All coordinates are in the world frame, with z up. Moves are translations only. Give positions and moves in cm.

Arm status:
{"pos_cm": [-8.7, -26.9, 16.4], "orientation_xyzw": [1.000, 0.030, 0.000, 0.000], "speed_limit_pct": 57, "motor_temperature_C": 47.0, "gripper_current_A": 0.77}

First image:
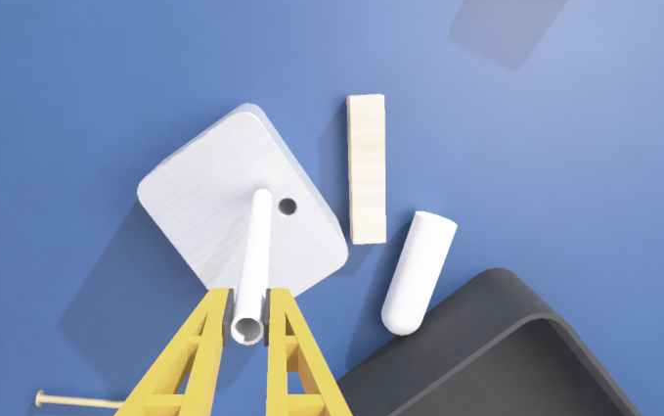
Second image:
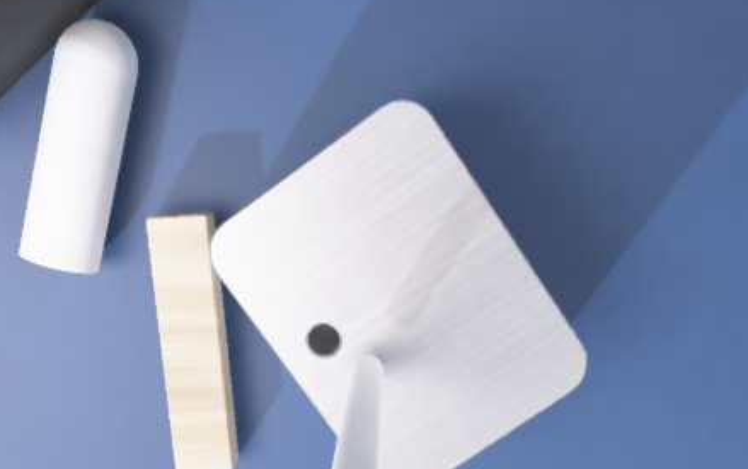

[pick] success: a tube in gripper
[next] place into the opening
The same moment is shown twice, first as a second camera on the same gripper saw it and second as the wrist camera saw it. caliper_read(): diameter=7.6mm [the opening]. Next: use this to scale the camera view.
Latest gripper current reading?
0.77 A
